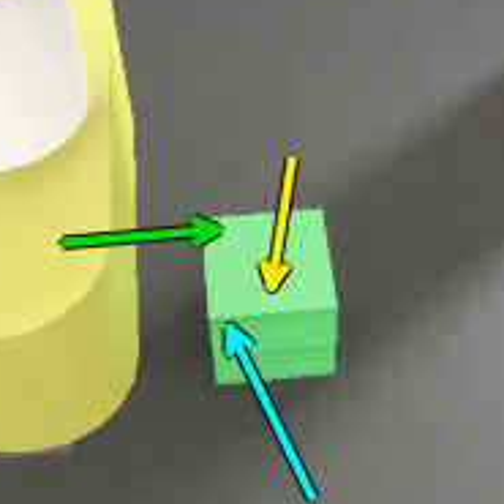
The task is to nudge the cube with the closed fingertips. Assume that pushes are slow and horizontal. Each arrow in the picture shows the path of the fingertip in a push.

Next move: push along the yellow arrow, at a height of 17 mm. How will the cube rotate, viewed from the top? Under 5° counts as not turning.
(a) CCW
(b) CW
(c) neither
c
